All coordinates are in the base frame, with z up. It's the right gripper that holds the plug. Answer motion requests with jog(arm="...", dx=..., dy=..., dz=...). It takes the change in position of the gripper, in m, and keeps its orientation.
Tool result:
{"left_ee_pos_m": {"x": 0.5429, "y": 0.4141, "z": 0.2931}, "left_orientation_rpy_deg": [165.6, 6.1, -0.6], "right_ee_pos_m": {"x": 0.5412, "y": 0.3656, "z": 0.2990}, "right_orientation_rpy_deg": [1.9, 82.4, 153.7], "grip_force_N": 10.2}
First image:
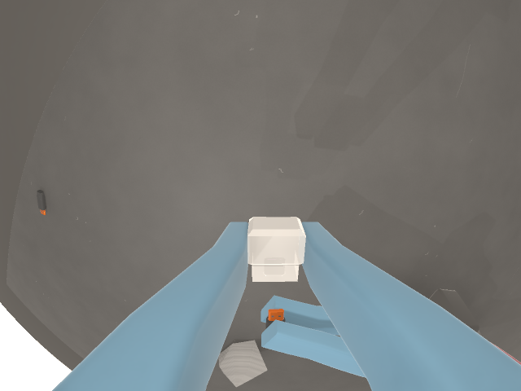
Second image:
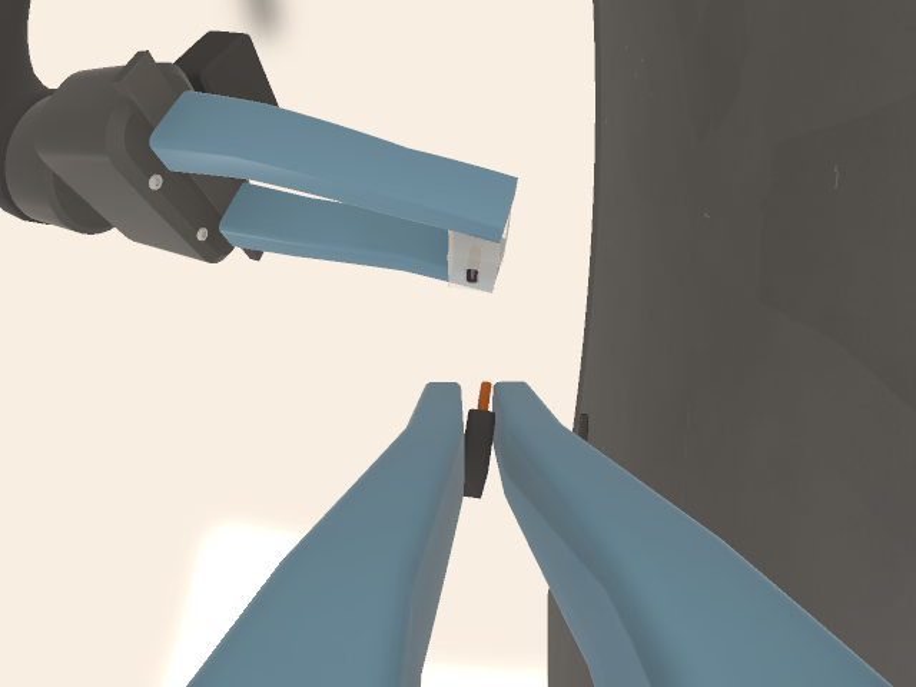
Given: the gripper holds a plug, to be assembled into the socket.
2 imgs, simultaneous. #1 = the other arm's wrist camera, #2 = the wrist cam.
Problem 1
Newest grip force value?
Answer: 10.2 N
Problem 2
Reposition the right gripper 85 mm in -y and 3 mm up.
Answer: jog(arm="right", dx=0.0000, dy=-0.0850, dz=0.0030)
